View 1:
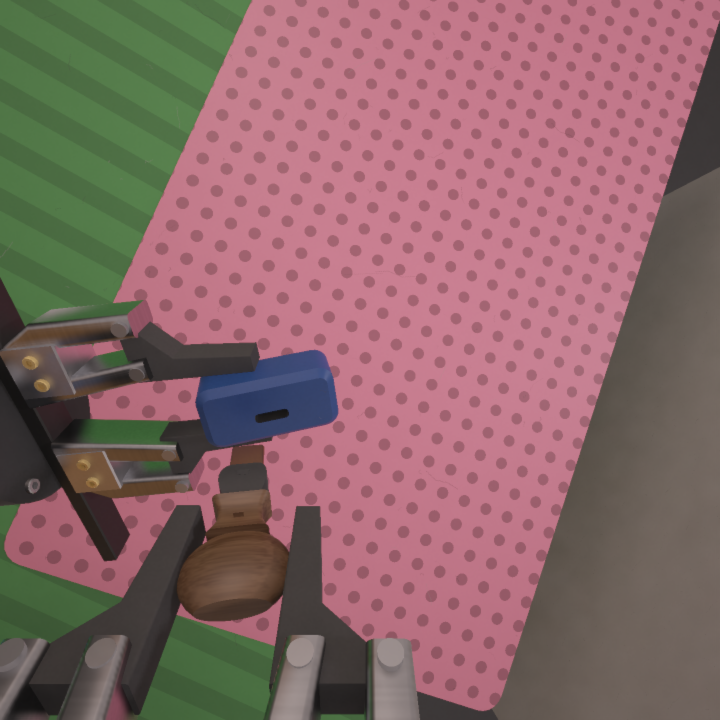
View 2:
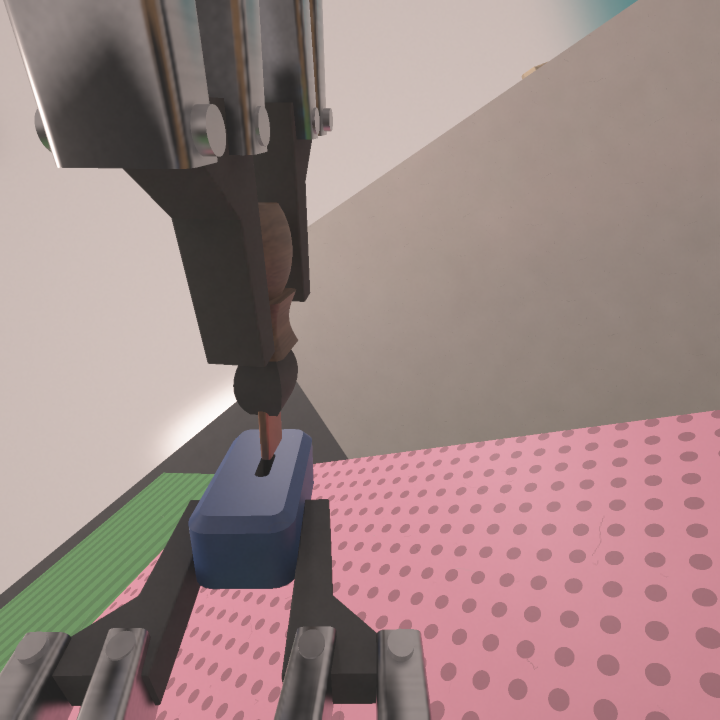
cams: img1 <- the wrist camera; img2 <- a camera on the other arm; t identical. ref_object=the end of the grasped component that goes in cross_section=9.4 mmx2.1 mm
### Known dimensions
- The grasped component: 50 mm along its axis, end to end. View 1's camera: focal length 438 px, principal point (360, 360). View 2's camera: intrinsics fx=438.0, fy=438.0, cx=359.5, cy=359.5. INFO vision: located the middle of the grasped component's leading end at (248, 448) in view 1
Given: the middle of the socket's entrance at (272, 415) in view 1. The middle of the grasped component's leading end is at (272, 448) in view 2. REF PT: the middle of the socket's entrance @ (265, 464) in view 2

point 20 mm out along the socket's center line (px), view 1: (275, 455)
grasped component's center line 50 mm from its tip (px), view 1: (232, 608)
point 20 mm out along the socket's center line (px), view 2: (259, 387)
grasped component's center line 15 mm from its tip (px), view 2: (268, 385)
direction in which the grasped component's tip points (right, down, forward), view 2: [-0.01, 0.93, 0.36]
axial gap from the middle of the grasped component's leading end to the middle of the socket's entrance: 8.9 mm
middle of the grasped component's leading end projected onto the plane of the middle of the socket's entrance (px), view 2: (274, 483)
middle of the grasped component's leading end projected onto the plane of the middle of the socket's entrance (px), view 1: (248, 431)
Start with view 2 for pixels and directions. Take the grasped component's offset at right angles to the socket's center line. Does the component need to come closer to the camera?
No.
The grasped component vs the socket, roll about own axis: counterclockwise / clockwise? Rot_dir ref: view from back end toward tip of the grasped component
clockwise
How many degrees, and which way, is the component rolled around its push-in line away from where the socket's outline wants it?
7° clockwise.
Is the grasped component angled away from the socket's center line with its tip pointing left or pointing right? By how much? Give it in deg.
0 deg
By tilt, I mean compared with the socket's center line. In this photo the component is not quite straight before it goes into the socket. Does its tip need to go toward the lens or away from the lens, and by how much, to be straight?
Toward the lens, 4°
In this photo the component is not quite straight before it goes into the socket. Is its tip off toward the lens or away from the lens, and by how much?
Away from the lens, 4°
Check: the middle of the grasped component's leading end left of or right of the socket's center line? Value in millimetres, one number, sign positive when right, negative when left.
1.8
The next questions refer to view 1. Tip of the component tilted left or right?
Right
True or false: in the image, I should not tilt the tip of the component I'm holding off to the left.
False
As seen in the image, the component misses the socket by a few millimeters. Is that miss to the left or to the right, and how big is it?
To the left, 7.4 mm
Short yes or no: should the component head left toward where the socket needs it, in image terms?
No
